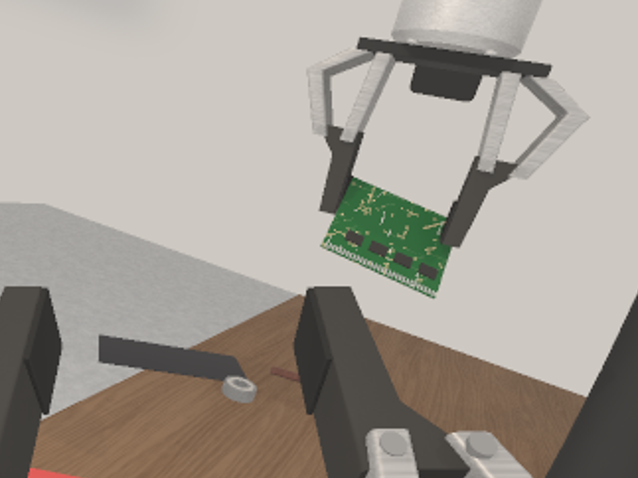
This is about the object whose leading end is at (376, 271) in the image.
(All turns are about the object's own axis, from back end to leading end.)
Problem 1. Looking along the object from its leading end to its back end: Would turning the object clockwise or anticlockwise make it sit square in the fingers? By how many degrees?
anticlockwise, 13°
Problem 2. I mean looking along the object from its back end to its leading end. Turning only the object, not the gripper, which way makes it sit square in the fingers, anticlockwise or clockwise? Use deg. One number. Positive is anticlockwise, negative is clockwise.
-13
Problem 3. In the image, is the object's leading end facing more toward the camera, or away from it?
toward
